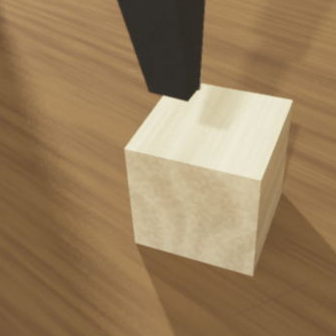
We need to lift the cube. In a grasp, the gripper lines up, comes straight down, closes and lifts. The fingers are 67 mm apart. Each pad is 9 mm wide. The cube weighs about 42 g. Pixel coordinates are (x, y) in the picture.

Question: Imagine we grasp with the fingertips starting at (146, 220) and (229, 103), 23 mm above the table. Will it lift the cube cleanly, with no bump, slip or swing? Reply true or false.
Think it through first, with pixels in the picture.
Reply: Way in: clear.
The fingers overlap it by 18 mm from their tips.
Width at the pads: 41 mm
Once gripped, the pads press on it head-on.
Weight: about 42 g
Center of mass: (212, 172), 9 mm horizontally from the middle of where it's gripped
The pads can hold that.
Answer: true
